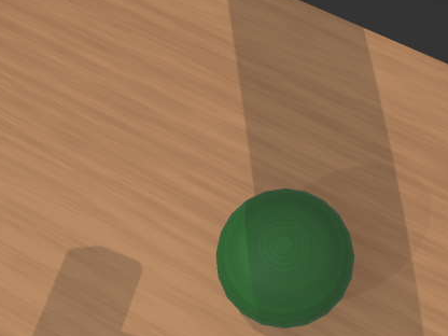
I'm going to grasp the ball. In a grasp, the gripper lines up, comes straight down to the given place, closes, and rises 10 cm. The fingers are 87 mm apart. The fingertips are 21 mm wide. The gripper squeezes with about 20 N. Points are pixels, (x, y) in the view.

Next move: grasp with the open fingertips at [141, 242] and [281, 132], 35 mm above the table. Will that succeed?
No.
